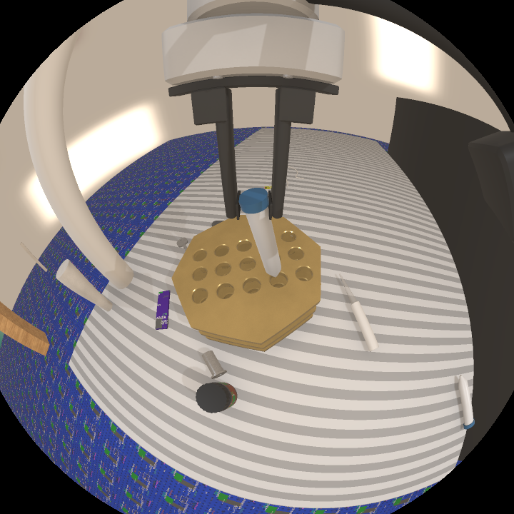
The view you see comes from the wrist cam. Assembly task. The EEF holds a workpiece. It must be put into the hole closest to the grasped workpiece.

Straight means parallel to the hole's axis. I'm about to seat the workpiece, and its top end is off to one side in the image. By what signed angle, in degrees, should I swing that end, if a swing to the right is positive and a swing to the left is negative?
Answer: 7°
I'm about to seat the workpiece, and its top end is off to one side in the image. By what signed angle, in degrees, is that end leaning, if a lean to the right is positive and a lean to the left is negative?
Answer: -7°
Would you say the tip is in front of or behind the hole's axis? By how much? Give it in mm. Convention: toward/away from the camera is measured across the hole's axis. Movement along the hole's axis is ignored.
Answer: 4.8 mm behind
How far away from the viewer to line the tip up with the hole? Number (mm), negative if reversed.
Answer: -4.8
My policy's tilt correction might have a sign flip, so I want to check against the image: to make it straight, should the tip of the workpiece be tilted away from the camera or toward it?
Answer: The tip should be tilted toward the camera.
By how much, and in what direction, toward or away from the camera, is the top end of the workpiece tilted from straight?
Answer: 2° toward the camera
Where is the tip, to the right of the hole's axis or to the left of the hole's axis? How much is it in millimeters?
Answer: 3.8 mm left
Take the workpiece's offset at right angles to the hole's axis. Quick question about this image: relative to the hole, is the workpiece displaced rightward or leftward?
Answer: It's displaced leftward.
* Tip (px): [275, 275]
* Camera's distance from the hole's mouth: 21.5 cm
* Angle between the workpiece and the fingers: 13°
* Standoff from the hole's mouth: 0.4 mm
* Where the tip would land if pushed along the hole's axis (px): [275, 275]
